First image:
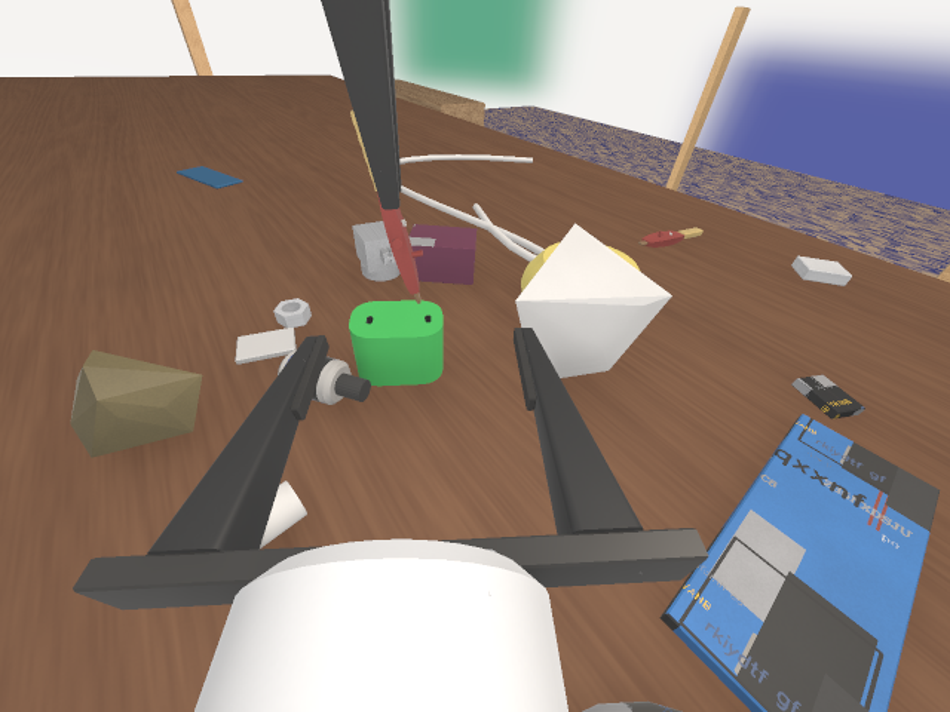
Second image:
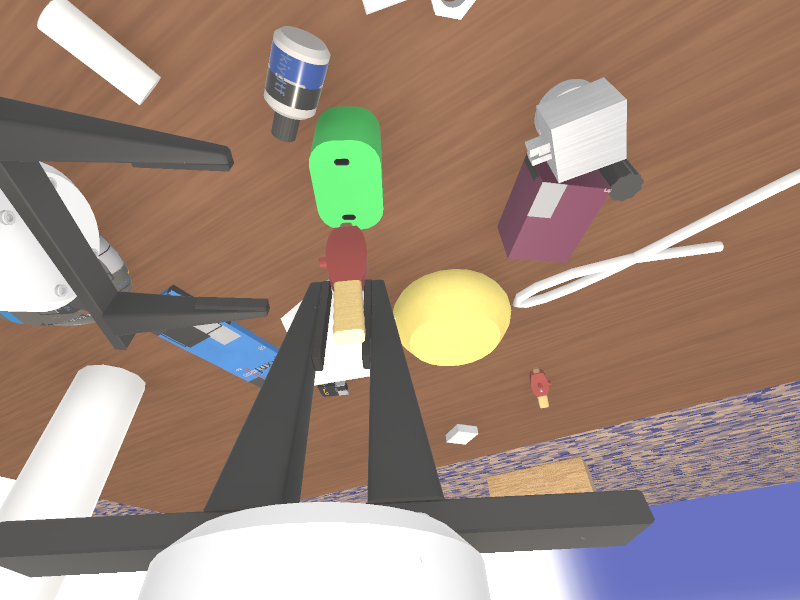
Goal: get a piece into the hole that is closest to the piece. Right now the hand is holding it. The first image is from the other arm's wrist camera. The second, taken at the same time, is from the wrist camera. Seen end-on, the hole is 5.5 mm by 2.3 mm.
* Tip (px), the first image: (418, 301)
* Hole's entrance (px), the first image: (428, 318)
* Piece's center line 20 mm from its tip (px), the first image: (405, 260)
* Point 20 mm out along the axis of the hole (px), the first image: (427, 281)
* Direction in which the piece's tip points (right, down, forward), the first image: [0.19, 0.77, 0.60]
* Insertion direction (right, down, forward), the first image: [-0.05, 0.75, 0.66]
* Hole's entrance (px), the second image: (349, 217)
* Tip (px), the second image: (346, 224)
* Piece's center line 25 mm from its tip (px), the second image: (347, 252)
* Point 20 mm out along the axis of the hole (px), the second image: (346, 247)
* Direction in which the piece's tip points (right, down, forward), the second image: [-0.12, -0.57, 0.81]
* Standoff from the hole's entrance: 10.0 mm
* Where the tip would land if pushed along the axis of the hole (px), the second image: (347, 210)
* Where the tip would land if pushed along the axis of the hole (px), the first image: (419, 319)

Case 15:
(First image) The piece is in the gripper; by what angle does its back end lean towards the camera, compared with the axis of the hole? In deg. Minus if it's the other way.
-5

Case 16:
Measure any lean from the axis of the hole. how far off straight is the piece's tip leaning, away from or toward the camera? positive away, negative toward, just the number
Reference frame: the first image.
-5°
